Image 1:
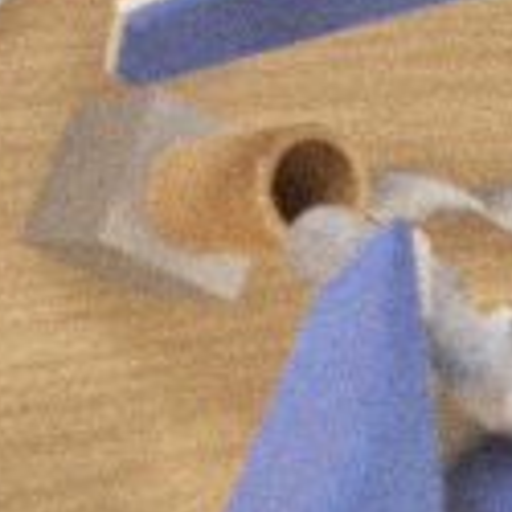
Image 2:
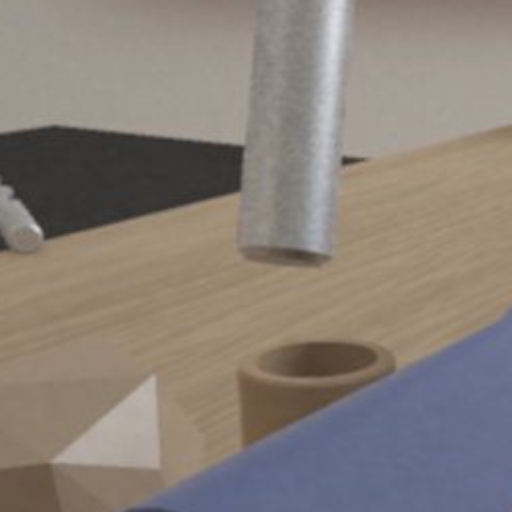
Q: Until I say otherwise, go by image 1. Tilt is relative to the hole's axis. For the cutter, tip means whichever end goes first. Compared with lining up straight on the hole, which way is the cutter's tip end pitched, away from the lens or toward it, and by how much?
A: Away from the lens, 20°
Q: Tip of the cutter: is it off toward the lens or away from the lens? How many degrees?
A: Away from the lens, 20°
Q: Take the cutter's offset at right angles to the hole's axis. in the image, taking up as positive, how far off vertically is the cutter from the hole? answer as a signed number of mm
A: -7.4 mm
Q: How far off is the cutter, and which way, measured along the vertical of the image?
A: 7.4 mm toward the bottom
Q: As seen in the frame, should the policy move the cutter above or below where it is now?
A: Above
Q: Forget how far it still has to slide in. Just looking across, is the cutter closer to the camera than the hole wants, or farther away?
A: closer
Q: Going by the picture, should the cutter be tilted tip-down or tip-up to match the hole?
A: tip-down
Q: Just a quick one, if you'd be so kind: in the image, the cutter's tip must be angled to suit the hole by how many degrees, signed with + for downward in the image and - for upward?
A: +6°
